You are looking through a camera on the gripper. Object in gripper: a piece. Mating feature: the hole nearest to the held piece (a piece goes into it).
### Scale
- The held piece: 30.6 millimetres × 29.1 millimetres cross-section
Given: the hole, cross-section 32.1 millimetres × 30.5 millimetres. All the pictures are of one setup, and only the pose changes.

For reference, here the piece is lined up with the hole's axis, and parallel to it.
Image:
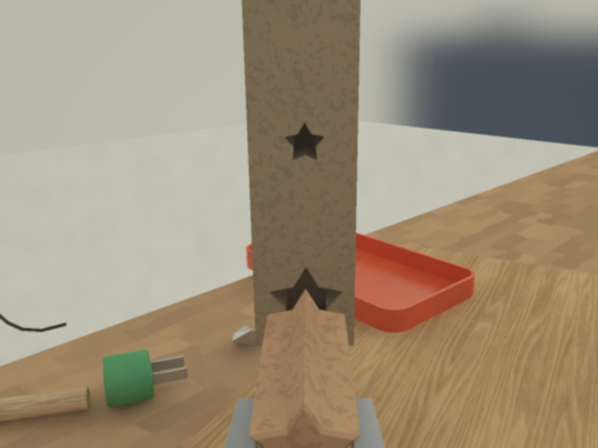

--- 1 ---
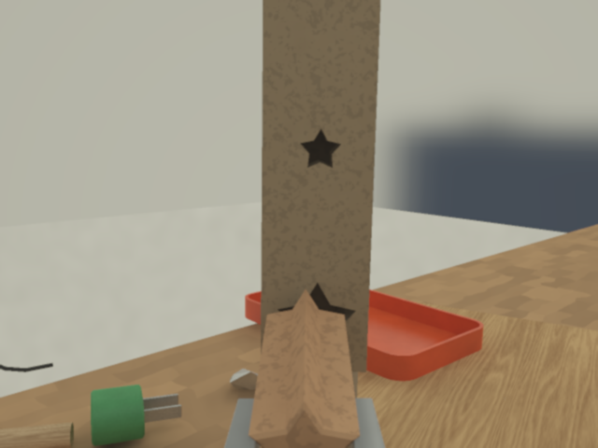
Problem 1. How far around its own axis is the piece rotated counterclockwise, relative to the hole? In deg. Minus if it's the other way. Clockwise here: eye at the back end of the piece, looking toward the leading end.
1
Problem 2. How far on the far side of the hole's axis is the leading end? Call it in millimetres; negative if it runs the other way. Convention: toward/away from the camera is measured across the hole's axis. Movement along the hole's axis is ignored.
-0.5
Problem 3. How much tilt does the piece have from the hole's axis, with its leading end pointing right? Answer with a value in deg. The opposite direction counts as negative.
1
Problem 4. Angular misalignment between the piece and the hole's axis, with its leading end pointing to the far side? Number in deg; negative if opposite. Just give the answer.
-8
